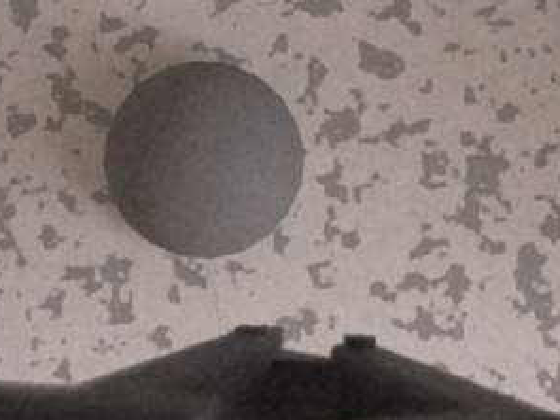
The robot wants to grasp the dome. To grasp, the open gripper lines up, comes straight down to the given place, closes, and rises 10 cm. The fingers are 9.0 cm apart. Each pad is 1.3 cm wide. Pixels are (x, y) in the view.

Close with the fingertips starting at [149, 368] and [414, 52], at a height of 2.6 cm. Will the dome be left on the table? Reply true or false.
true
